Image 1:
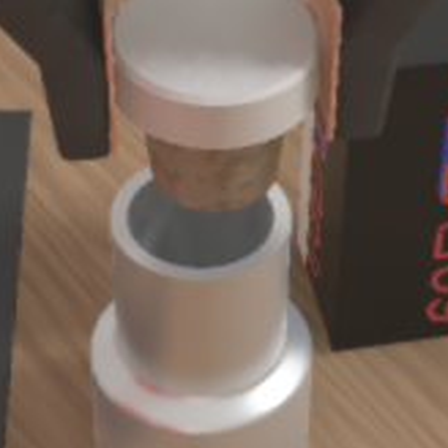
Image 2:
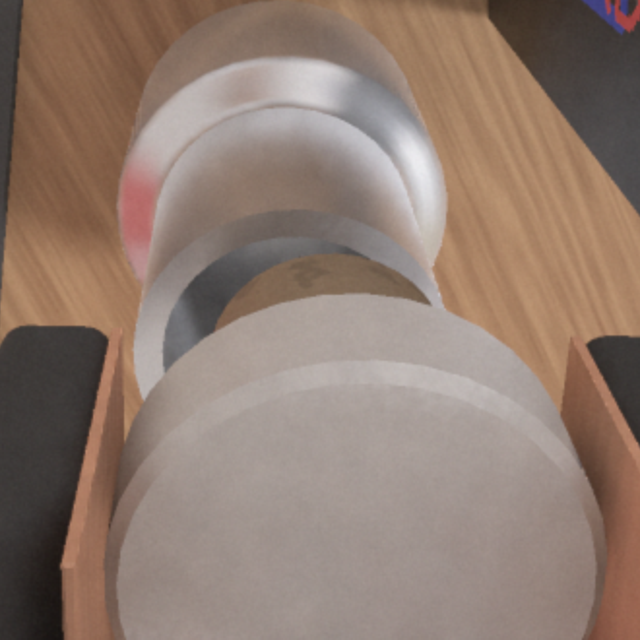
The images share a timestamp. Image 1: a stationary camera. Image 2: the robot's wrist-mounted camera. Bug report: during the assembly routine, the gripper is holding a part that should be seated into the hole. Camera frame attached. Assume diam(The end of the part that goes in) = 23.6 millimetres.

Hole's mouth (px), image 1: [200, 215]
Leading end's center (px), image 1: [214, 167]
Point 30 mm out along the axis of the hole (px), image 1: [200, 76]
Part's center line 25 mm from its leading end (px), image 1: [214, 49]
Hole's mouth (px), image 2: [292, 355]
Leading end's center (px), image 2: [328, 361]
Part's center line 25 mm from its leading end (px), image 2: [352, 554]
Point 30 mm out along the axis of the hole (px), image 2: [308, 575]
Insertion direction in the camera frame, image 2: [-0.02, -0.33, 0.95]
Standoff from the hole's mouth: 0.72 cm
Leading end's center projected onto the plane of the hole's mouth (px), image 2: [323, 321]
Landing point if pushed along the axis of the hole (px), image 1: [214, 199]
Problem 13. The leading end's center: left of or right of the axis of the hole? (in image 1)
Right
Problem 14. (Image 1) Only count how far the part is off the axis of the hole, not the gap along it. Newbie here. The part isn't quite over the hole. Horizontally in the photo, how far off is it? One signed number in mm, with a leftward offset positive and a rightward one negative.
-2.3 mm
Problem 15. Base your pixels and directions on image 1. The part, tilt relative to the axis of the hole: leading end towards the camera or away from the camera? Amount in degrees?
0.0°
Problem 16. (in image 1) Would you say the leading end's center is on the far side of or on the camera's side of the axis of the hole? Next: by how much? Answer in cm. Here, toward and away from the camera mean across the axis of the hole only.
Far side, 0.40 cm
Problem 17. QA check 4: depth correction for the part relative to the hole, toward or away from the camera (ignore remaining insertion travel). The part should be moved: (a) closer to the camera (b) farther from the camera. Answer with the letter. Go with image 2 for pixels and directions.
b
